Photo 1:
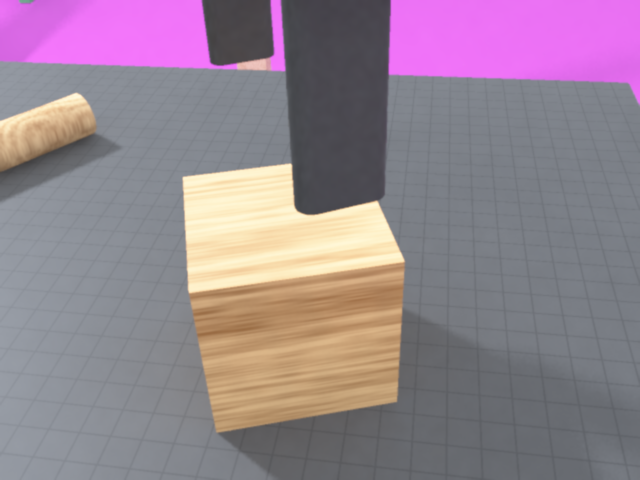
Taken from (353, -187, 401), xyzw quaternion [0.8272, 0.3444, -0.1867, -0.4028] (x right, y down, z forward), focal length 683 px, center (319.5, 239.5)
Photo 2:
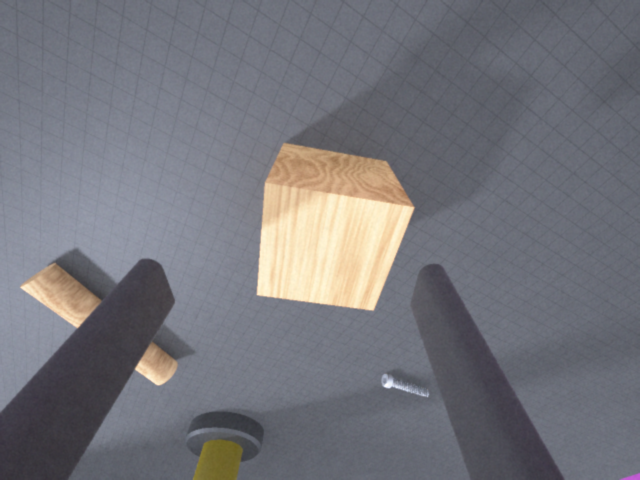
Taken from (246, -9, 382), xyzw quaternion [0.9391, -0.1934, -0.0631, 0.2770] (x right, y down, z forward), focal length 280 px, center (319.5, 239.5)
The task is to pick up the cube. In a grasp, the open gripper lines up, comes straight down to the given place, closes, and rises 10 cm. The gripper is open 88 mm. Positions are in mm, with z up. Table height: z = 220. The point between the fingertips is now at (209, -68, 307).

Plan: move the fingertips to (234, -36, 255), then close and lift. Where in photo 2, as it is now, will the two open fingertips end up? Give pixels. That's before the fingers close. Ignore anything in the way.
(222, 138) and (422, 142)

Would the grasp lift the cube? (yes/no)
no
